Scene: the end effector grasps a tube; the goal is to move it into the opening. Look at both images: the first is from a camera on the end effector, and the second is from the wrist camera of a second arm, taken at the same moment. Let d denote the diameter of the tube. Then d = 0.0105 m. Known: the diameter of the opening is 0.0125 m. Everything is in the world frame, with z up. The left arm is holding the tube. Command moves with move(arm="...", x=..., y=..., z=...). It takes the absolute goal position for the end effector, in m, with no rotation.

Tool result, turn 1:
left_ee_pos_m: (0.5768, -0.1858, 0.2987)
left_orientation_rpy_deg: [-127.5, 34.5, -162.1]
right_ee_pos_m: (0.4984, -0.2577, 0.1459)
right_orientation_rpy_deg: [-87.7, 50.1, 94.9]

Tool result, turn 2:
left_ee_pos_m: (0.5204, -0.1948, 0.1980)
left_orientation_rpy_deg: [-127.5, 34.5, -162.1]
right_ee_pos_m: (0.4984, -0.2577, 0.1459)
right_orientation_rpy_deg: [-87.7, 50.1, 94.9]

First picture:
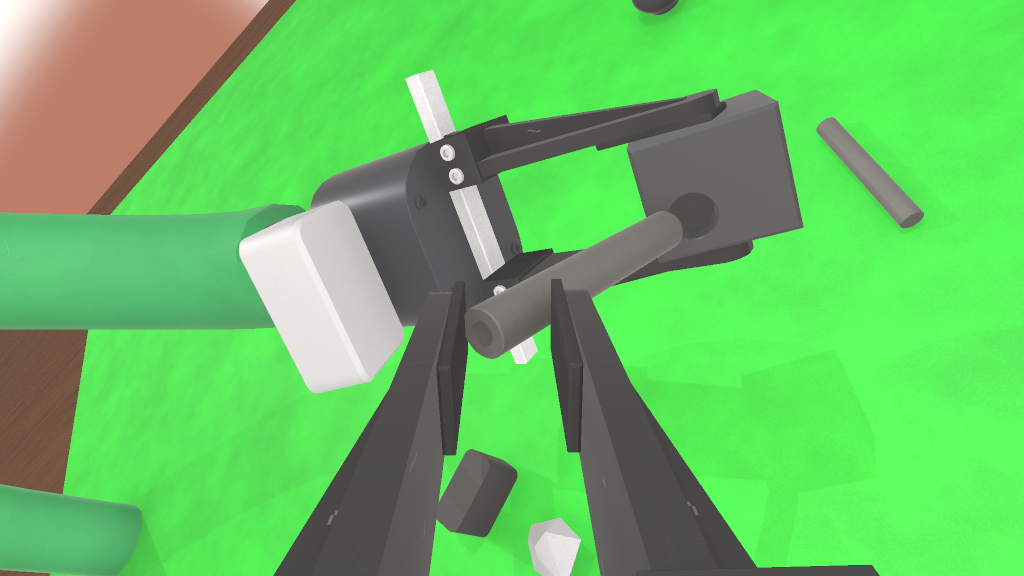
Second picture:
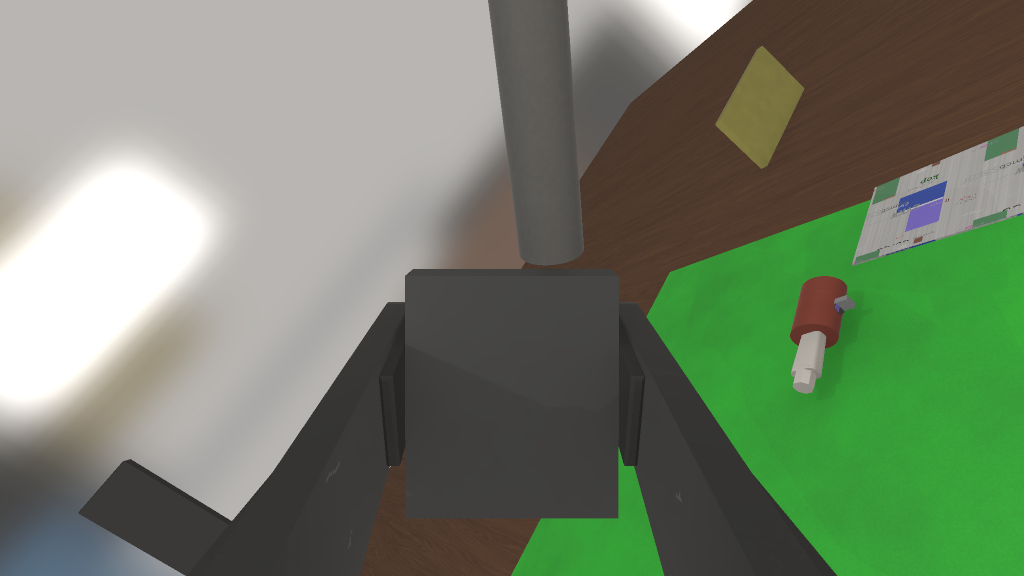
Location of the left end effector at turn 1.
(0.5768, -0.1858, 0.2987)
